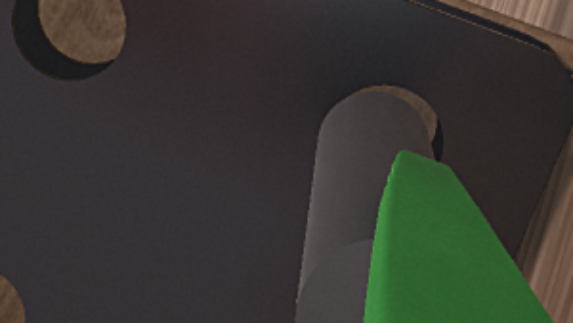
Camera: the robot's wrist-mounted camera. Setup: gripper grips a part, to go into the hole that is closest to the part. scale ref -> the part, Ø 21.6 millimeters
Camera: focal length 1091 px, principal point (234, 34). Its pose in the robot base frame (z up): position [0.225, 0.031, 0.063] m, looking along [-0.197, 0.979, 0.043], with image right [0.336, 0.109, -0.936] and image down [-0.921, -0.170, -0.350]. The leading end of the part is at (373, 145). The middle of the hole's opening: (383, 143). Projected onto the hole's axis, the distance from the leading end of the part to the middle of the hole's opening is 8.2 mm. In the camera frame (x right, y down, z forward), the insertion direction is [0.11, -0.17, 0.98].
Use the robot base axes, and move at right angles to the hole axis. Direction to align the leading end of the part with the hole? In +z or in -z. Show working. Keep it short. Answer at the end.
Move right ≈ 2.1 mm, along [0.42, 0.00, -0.91]
Move away from the camera ≈ 1.9 mm, along [-0.91, 0.00, -0.42]
z: 2.1 × -0.91 + 1.9 × -0.42 = -2.7 mm
Final answer: -z

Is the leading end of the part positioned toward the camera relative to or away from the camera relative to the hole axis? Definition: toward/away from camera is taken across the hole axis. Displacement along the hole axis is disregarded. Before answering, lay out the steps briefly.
Tip at (373, 145), hole at (383, 143)
Gap along the axis ≈ 8.2 mm
Pushed straight in, it lands at (372, 134)
Its miss has a component of 9.3 px toward the camera
Scale that way ≈ 4.83 px/mm
Offset = 9.3 / 4.83 = 1.9 mm
Final answer: Toward

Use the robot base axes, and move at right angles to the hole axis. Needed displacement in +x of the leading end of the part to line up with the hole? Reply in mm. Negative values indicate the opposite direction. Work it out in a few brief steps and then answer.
Move right ≈ 2.1 mm, along [0.42, 0.00, -0.91]
Move away from the camera ≈ 1.9 mm, along [-0.91, 0.00, -0.42]
x: 2.1 × 0.42 + 1.9 × -0.91 = -0.8 mm
Final answer: -0.8

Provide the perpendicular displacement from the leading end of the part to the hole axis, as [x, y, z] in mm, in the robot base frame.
[-0.9, 0.0, -2.7]

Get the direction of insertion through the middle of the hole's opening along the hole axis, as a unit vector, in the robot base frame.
[0.00, 1.00, 0.00]

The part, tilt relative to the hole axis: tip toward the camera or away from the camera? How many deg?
0°

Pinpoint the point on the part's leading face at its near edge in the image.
(369, 91)

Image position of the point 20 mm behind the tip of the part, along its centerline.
(375, 176)

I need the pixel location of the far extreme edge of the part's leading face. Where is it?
(377, 198)

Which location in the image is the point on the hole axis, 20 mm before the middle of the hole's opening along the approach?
(386, 172)

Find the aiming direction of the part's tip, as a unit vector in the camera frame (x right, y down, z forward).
[0.11, -0.17, 0.98]

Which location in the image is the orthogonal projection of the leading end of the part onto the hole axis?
(384, 154)

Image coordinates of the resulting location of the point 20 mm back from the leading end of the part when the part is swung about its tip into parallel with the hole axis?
(375, 176)
